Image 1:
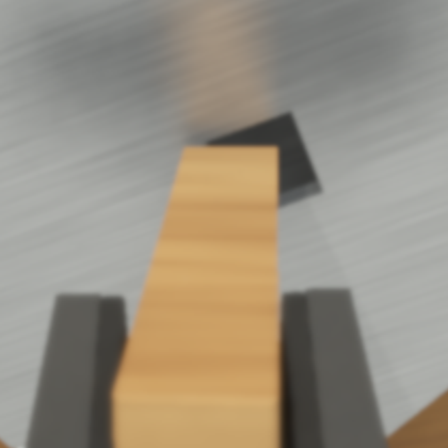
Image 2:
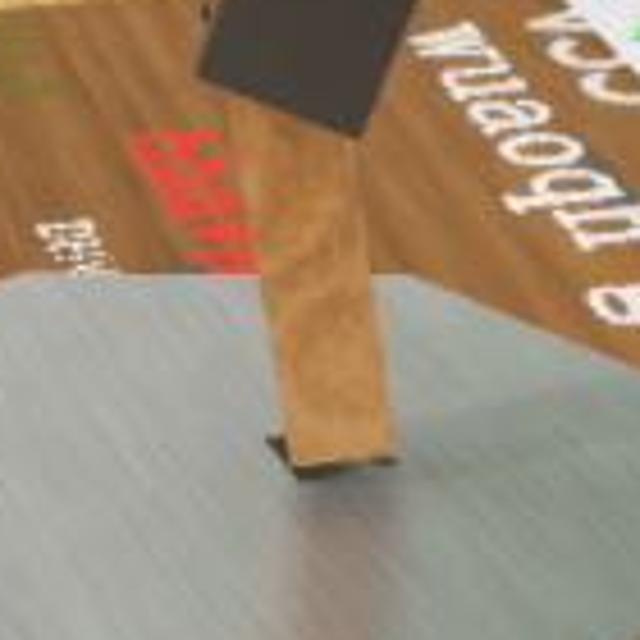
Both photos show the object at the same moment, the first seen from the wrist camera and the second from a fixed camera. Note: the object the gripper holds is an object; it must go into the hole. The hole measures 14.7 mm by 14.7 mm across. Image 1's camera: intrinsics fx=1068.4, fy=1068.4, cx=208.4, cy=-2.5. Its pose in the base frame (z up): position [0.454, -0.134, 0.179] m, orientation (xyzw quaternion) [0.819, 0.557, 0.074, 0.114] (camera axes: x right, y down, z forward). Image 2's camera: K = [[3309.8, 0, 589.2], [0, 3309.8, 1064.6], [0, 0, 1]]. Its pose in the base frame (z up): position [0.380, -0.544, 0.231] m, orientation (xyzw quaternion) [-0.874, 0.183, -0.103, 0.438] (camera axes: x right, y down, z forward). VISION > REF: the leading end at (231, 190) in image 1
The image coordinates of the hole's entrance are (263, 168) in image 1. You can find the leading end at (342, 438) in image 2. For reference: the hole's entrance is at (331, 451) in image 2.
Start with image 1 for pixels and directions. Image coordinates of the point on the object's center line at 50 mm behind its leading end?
(211, 347)
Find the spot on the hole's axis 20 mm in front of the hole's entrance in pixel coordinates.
(269, 230)
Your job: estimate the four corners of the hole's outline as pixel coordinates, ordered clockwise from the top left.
(201, 143), (291, 110), (324, 192), (236, 223)
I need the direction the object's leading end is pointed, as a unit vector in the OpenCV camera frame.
[0.06, -0.15, 0.99]
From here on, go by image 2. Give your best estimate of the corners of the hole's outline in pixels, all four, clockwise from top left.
(262, 438), (361, 420), (400, 464), (299, 482)
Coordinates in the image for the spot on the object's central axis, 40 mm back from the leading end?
(296, 160)
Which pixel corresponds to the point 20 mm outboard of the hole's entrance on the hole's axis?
(327, 314)
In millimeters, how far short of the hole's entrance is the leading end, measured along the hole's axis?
4.4 mm
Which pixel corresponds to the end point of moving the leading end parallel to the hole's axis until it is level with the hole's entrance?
(343, 467)
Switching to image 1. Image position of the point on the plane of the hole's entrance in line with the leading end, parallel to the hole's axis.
(230, 177)
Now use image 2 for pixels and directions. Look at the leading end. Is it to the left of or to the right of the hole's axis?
right
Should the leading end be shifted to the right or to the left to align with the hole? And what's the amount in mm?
left, 1.5 mm
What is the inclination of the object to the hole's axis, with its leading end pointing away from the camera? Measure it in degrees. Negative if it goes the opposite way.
3
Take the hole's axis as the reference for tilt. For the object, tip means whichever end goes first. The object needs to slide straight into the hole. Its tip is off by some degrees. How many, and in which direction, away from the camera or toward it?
3 degrees, away from the camera.
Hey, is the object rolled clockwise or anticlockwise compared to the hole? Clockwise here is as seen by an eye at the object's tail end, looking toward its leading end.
clockwise
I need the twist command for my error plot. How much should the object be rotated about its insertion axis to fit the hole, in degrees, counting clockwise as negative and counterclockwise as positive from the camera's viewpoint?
21°
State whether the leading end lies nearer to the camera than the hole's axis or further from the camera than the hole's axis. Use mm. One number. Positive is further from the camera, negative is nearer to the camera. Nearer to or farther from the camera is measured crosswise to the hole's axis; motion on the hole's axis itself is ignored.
-5.0
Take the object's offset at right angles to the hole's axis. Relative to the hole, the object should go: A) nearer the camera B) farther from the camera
B
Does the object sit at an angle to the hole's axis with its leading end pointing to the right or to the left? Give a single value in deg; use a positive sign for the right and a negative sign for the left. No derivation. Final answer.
7
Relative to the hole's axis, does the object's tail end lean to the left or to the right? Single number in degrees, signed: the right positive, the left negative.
-7
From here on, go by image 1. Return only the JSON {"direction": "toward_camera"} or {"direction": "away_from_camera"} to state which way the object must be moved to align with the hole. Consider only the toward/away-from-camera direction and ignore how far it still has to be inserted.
{"direction": "toward_camera"}
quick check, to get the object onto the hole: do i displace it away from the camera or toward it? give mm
toward the camera, 1.3 mm
